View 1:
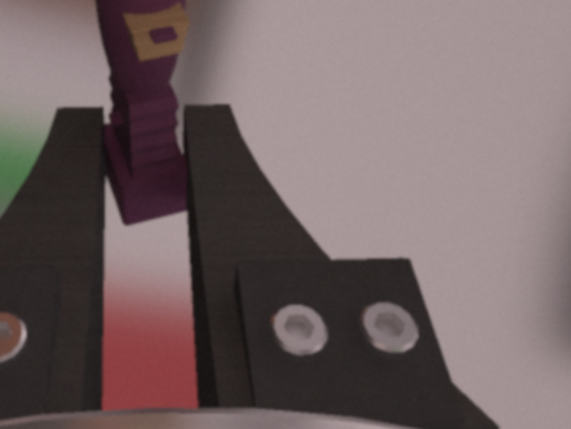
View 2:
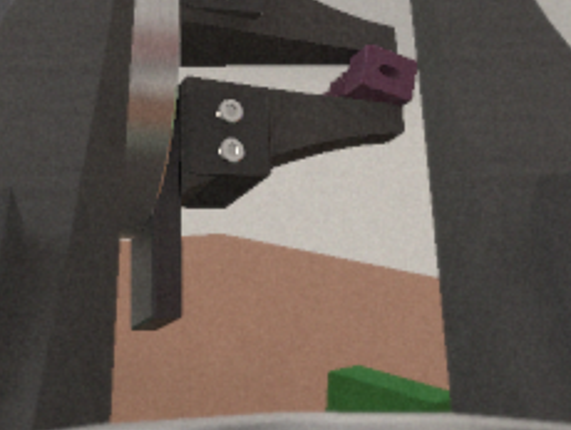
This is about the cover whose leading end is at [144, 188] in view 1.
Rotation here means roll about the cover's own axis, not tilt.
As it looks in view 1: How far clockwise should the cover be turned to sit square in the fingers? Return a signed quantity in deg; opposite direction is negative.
16
